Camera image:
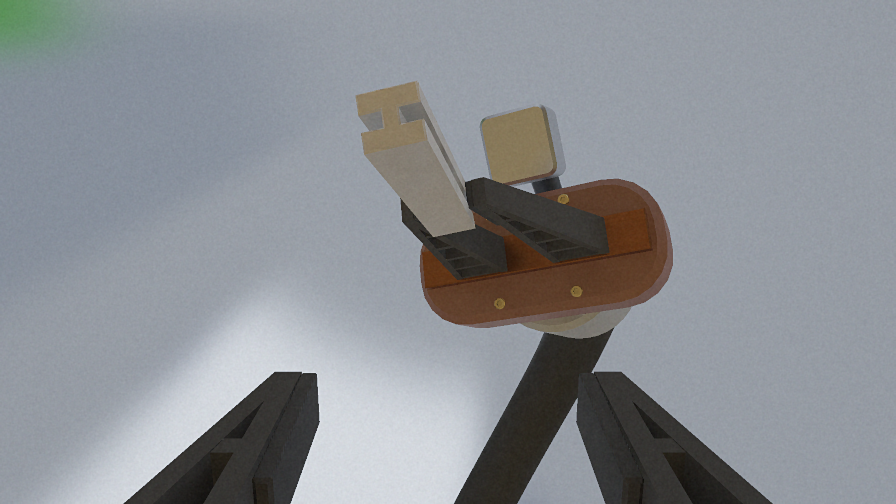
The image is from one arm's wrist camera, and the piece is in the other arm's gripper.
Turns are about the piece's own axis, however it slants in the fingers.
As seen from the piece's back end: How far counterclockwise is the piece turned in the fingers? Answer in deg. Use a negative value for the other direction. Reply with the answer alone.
-4
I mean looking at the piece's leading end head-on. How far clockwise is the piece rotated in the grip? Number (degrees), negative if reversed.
-4
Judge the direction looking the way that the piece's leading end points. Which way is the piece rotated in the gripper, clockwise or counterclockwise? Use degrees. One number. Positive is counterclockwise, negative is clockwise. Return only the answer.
-4
